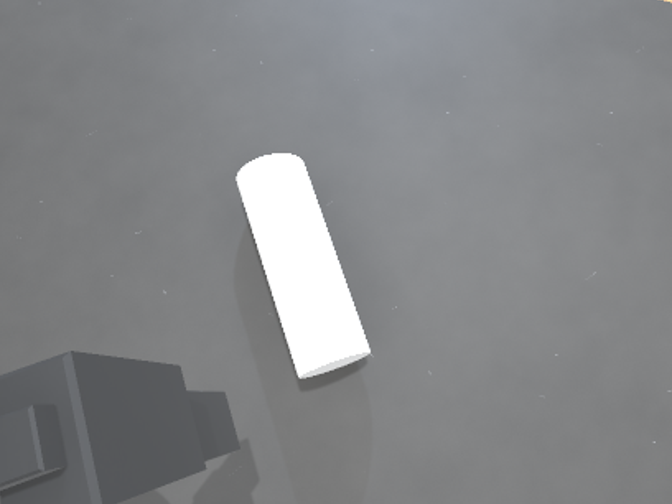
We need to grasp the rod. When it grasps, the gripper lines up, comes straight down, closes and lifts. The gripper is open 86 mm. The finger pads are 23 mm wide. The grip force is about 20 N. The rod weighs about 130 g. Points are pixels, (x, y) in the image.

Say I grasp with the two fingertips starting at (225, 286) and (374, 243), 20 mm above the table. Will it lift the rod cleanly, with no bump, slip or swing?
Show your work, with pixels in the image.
Way in: clear.
The fingers overlap it by 20 mm from their tips.
Width at the pads: 40 mm
Once gripped, the pads press on it about 5° from head-on.
Weight: about 130 g
Center of mass: (301, 264), 0 mm horizontally from the middle of where it's gripped
The pads can hold that.
Answer: Yes
